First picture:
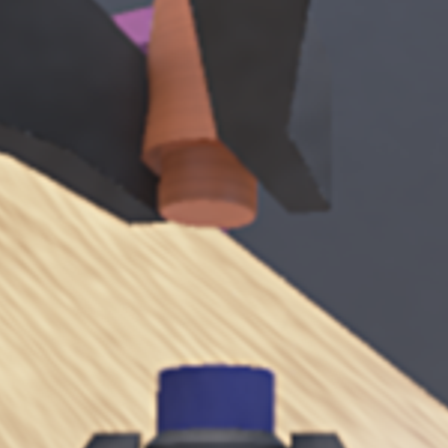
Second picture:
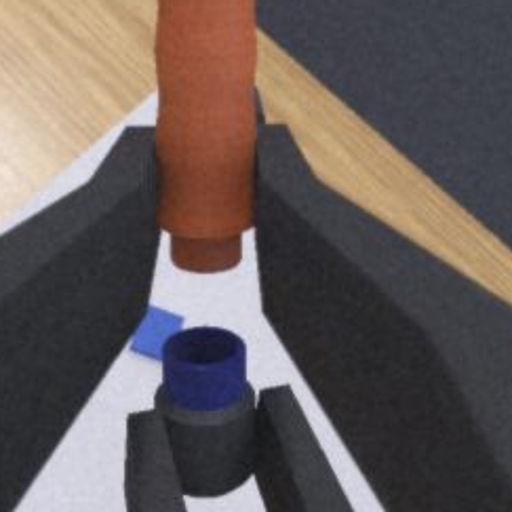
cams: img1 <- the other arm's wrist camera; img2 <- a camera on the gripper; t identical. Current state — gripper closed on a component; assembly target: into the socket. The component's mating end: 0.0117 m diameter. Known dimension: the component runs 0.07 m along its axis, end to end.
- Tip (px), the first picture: [207, 215]
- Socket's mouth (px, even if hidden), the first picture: [216, 371]
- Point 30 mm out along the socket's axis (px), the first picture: [217, 136]
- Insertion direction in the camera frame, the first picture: [0.00, 0.99, -0.16]
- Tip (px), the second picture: [206, 260]
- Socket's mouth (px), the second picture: [204, 345]
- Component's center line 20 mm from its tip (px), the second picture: [206, 140]
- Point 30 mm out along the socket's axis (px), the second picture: [201, 179]
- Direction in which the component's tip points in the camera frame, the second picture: [0.00, 0.99, 0.12]
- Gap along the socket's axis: 18.2 mm
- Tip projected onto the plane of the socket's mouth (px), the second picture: [207, 363]
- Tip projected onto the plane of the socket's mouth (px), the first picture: [207, 364]
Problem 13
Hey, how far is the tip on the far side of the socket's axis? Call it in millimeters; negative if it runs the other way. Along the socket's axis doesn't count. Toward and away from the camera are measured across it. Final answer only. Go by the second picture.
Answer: -5.7
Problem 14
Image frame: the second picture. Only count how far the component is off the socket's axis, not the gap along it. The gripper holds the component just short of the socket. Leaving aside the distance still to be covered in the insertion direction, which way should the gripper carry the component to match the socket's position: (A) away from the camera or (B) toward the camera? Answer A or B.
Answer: A
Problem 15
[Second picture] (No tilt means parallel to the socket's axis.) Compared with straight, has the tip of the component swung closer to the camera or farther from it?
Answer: closer
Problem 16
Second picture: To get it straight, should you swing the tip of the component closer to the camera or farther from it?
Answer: farther
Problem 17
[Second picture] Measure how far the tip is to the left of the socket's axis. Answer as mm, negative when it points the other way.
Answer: -0.6
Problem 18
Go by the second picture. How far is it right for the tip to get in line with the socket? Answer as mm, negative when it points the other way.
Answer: -0.6
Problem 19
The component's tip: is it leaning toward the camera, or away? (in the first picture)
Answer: toward
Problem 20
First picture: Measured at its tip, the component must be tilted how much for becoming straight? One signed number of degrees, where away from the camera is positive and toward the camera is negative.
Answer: +3°
